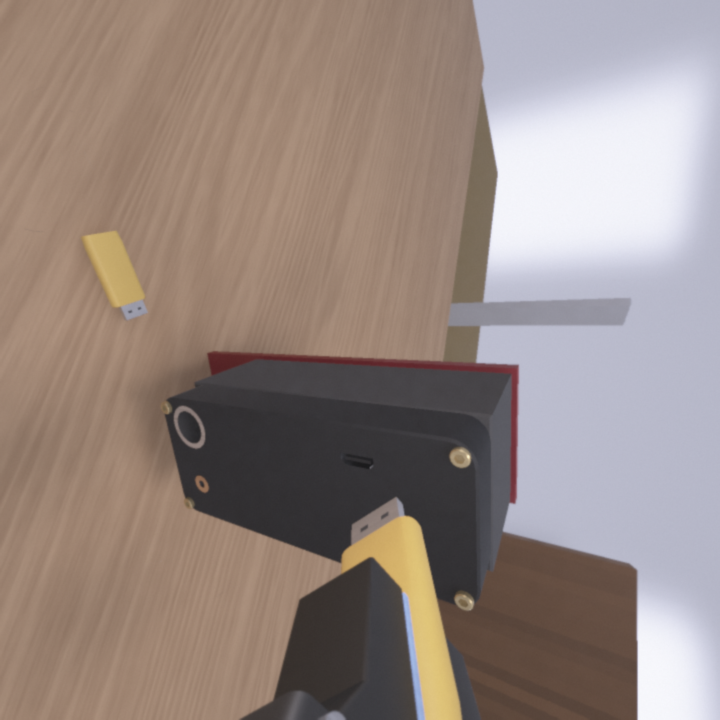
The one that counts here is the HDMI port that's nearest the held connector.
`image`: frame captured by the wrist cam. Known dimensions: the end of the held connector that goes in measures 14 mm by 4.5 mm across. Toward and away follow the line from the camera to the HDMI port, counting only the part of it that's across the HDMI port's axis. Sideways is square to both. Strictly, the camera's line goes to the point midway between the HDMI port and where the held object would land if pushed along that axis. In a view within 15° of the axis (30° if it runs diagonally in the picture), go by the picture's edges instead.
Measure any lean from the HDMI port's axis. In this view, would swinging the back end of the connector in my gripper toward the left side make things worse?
No
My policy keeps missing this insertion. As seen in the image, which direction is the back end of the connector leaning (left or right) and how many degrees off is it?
Right, 23 degrees
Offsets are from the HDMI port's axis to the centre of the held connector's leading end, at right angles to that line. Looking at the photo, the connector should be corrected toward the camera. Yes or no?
No
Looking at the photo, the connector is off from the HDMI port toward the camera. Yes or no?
Yes
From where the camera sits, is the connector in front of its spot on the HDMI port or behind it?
in front
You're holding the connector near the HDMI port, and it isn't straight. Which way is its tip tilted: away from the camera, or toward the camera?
away
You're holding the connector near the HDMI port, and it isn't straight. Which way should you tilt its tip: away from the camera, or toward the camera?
toward
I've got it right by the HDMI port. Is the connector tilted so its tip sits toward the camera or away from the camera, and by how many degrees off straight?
Tip away from the camera, 18°
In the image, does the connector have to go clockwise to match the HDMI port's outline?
Yes.
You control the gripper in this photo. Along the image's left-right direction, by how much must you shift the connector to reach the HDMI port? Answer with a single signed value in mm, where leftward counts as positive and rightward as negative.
+15.8 mm
